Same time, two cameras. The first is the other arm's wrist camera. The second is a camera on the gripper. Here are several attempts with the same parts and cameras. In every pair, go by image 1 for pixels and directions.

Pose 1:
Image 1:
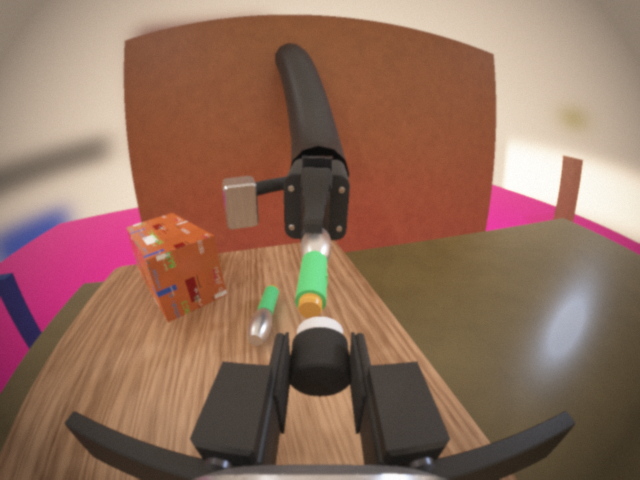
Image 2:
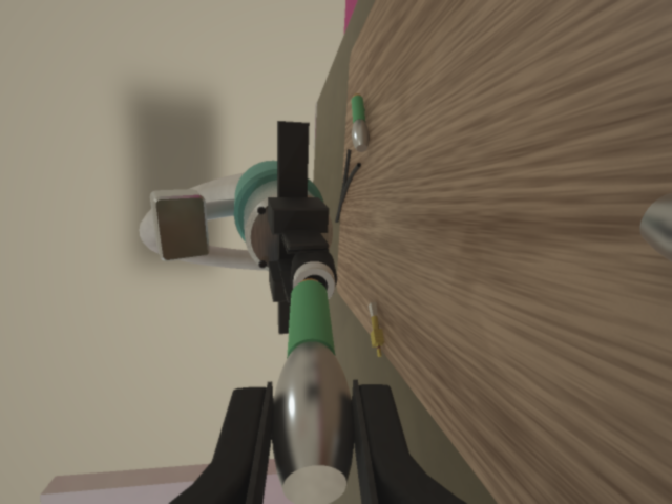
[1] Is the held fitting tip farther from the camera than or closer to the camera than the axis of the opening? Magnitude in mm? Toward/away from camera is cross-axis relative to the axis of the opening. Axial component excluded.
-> closer, 2.4 mm

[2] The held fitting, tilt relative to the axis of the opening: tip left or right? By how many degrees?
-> left, 1.9 degrees
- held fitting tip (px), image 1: x=309, y=310
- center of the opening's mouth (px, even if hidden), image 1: x=320, y=332

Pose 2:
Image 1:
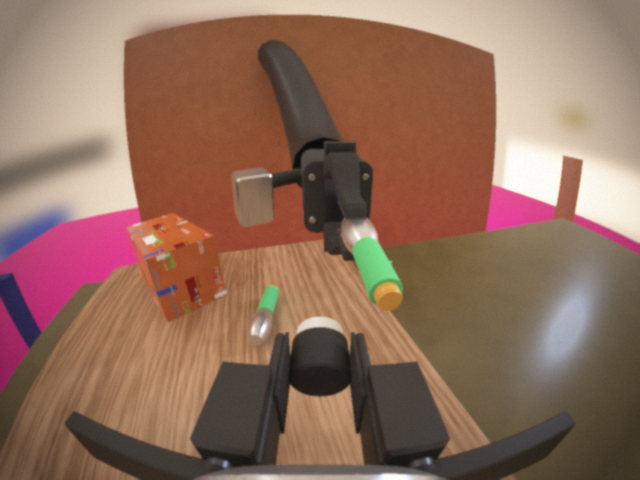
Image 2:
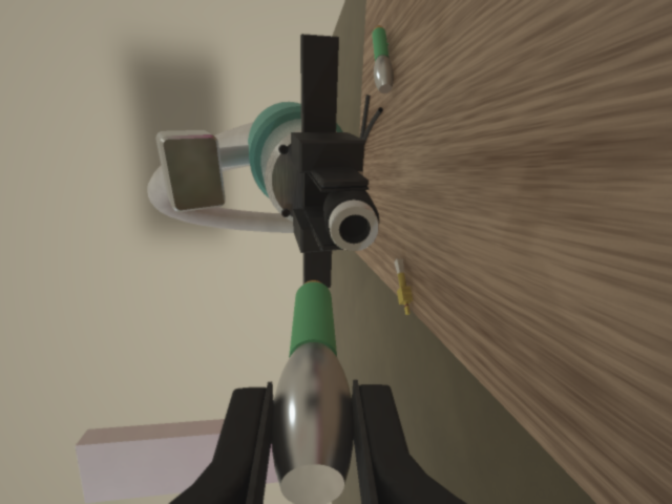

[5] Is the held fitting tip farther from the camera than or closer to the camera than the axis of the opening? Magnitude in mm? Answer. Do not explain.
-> closer, 9.9 mm

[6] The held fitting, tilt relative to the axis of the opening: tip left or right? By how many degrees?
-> right, 4.6 degrees
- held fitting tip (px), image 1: x=390, y=301
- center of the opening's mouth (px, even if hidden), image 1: x=320, y=332
